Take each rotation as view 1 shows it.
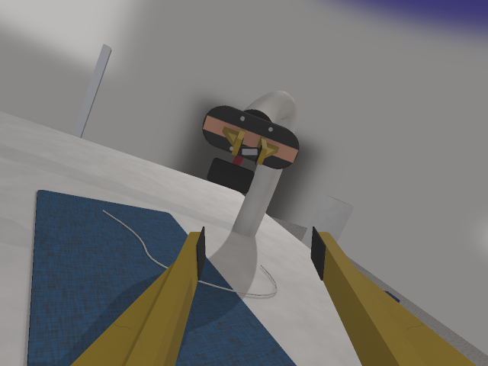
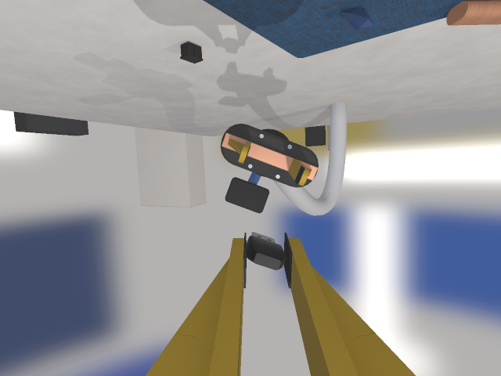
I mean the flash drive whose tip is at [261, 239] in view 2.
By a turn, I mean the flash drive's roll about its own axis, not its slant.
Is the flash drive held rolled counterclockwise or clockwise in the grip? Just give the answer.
Counterclockwise
